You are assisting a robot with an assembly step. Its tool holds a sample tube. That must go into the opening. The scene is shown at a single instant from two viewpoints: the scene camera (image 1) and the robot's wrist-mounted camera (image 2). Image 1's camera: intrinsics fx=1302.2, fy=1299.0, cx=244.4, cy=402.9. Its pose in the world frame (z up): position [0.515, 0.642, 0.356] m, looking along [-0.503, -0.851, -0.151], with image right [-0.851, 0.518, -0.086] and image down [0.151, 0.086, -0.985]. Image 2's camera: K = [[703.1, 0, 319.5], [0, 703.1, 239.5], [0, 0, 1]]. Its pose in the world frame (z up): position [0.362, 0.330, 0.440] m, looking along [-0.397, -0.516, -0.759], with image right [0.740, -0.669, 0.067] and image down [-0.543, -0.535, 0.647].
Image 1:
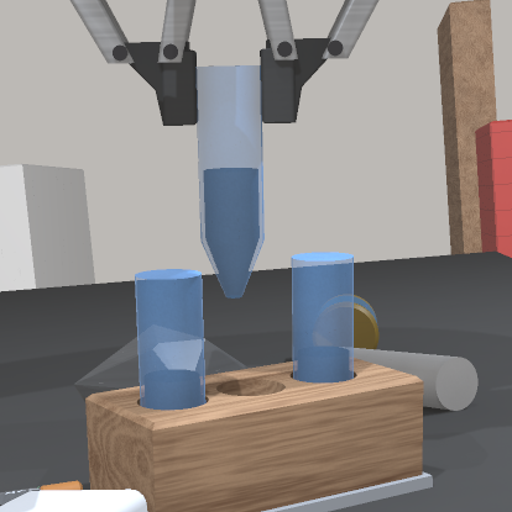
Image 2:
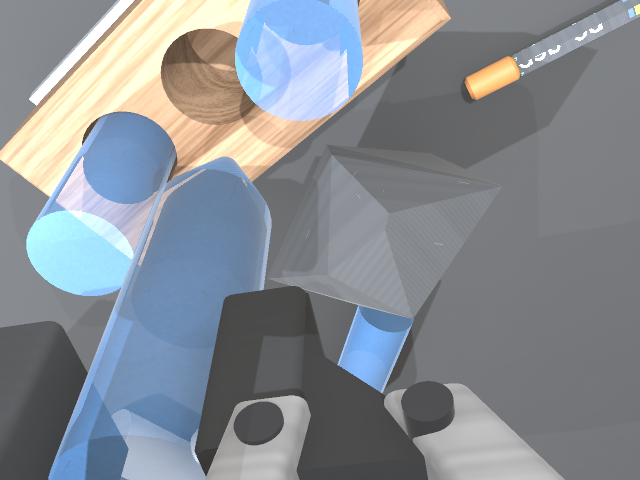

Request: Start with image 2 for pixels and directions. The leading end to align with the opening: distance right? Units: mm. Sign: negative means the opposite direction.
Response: -7.9

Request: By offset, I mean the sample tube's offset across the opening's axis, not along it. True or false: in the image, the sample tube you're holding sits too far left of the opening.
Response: False

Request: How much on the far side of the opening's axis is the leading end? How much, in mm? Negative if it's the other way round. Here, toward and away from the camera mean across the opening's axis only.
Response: 4.0

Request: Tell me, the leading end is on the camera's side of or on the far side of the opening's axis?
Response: Far side
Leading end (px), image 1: (233, 296)
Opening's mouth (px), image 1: (250, 387)
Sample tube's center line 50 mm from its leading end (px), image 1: (230, 139)
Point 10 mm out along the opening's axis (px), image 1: (250, 357)
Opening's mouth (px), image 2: (211, 78)
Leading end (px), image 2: (225, 168)
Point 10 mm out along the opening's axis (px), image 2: (205, 97)
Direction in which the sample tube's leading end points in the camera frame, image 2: [0.01, -0.58, 0.82]
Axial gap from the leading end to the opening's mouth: 28.4 mm
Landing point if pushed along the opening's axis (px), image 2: (241, 105)
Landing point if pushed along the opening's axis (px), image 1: (236, 382)

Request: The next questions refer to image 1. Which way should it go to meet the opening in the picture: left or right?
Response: Right
